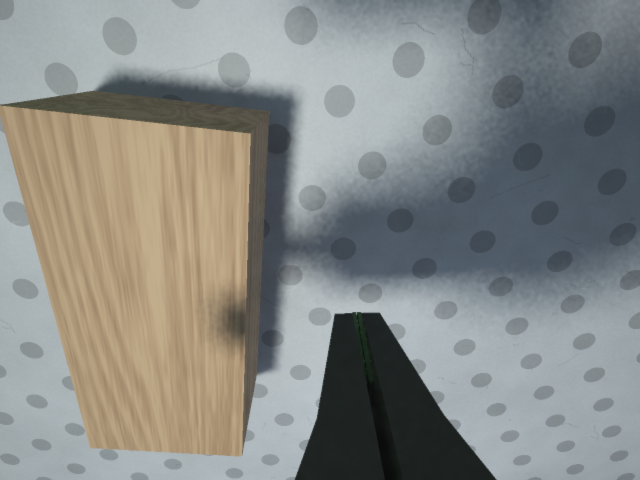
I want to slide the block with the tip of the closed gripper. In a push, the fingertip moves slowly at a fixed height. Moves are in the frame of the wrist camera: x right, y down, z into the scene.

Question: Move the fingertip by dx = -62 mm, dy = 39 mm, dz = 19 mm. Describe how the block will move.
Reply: It slides, and turns clockwise by about 25° (seen from above).
